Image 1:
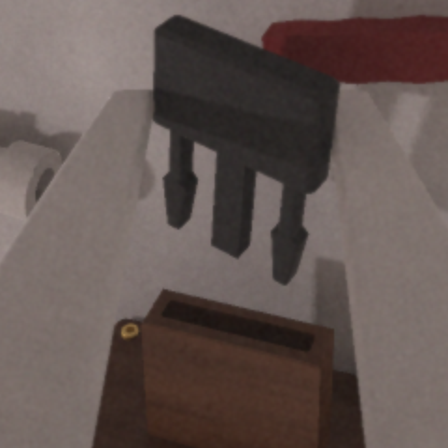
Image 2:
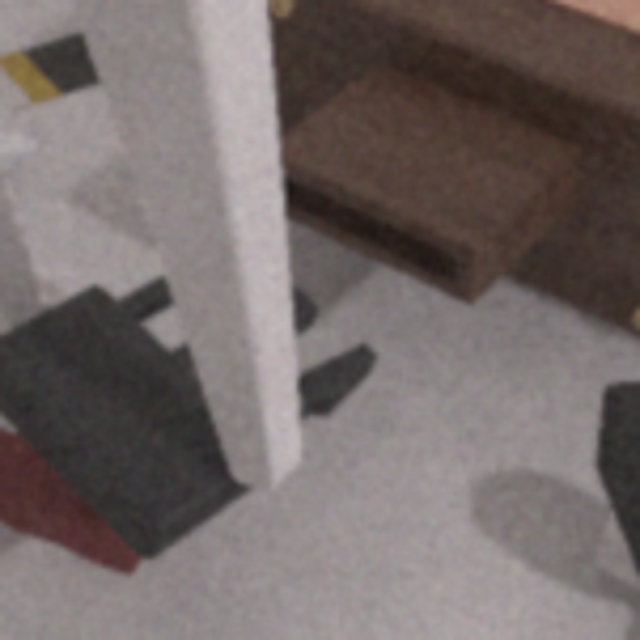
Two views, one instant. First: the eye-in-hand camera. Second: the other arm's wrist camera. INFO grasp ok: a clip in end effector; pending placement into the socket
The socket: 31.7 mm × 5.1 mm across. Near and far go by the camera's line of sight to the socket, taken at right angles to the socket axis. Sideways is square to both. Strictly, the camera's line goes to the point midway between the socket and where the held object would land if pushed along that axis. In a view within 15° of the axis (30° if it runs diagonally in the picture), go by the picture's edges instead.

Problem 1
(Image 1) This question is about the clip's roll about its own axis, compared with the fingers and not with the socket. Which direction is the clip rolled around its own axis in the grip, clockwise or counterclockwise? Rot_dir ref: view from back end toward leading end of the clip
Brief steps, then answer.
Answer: Across its leading end, its midline runs from x=172, y=217 to x=292, y=279
Square in the fingers, that would run from x=158, y=243 to x=301, y=250
So it's rolled about 32° clockwise
=> Clockwise
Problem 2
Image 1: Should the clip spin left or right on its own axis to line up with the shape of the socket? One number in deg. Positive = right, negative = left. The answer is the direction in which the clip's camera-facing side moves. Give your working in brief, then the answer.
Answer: Across its leading end, its midline runs from x=172, y=217 to x=292, y=279
Matched to the socket, that would run from x=164, y=227 to x=298, y=267
So it's rolled about 14° left
=> 14
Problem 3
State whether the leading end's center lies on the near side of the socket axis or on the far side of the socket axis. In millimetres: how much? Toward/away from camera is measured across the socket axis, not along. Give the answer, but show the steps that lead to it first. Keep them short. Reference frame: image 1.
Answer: Image 1: leading end at x=230, y=247, socket at x=237, y=325
Image 2: leading end at x=302, y=302, socket at x=364, y=228
Let g be the gap along the axis, d the offset away from image 1's camera, and s the offset to the right in image 1
s ≈ -1.1 mm
In image 1 it looks 14.4 mm out along the axis: 0.73 g + 0.68 d = 14.4
In image 2 it looks 2.2 mm across the axis (down is positive): 0.8 d - 0.6 s = 2.2
Solving: g = 17.9 mm, d = 1.9 mm
=> Far side, 1.9 mm
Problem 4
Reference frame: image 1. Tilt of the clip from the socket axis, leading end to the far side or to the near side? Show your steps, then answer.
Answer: Leading end at x=230, y=247
30 mm back along its center line: x=239, y=126
If it were straight, that would be at x=228, y=115
The difference has a component of 9.8 px to the near side
At about 2.91 px/mm, that's 9.8 / 2.91 = 3.4 mm
Its back end leans asin(3.4 / 30) = 7° that way, so its leading end points to the far side
=> Far side
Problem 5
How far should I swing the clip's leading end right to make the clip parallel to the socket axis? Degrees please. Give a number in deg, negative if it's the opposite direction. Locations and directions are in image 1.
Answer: 4
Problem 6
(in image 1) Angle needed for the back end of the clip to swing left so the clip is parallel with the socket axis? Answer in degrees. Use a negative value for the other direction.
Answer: 4
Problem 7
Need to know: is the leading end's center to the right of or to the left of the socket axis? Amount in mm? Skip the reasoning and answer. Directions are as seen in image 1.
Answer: Left, 1.1 mm
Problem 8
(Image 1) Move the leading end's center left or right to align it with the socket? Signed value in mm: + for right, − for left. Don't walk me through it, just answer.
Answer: 1.1
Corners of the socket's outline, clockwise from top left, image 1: x=169, y=299, x=316, y=334, x=309, y=352, x=160, y=316
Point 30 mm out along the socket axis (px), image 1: x=235, y=202
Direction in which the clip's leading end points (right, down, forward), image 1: [-0.07, 0.87, 0.49]
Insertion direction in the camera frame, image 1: [0.00, 0.92, 0.40]
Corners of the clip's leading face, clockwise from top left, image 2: x=237, y=230, x=379, y=356, x=369, y=377, x=230, y=252
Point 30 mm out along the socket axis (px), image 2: x=241, y=335
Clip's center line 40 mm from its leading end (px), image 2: x=93, y=432
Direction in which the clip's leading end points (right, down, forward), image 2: [0.68, -0.42, 0.59]
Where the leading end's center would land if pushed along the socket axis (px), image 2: x=373, y=239
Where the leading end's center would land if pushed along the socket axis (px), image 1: x=231, y=318
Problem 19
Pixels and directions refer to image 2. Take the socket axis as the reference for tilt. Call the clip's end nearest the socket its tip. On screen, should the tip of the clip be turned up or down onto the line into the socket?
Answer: up
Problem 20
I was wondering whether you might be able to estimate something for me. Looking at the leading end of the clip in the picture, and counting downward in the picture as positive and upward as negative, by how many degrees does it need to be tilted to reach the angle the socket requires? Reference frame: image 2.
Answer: -7°
